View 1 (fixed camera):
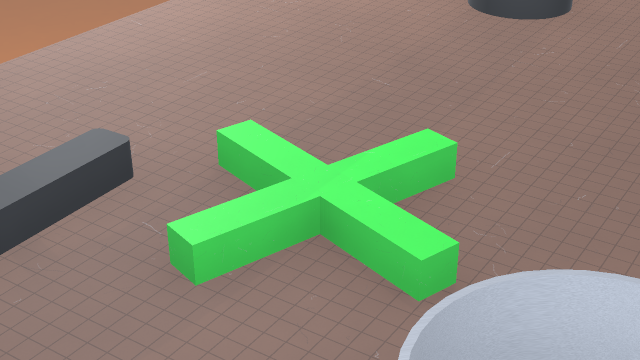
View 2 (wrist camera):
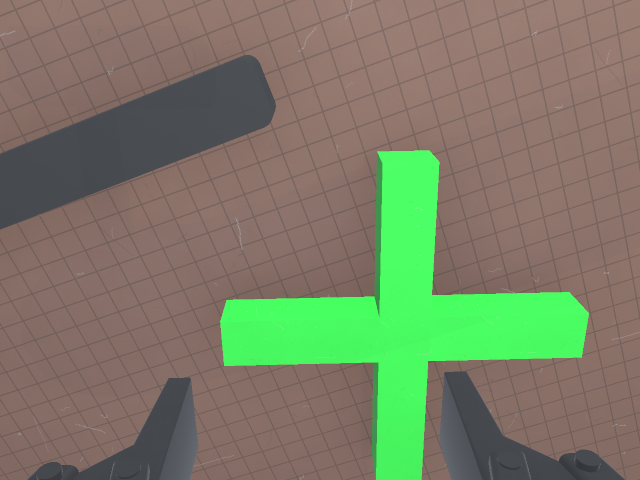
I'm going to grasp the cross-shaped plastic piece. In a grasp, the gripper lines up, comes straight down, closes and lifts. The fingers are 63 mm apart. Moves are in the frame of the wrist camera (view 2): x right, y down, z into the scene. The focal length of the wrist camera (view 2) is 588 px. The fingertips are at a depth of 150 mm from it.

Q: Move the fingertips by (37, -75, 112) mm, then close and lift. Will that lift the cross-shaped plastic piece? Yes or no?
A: Yes
